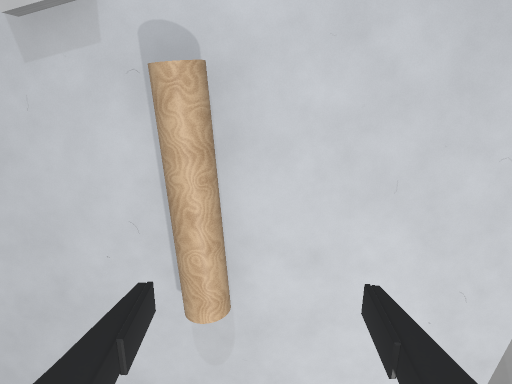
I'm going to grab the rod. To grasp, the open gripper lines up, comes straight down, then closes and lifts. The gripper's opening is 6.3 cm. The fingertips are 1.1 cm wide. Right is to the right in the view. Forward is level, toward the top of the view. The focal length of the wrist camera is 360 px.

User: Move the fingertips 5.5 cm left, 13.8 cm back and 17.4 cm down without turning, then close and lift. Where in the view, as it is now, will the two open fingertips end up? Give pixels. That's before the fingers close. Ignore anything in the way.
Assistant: (161, 316) and (232, 317)

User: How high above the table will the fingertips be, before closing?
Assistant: 1.4 cm

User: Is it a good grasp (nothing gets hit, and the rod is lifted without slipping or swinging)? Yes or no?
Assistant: No
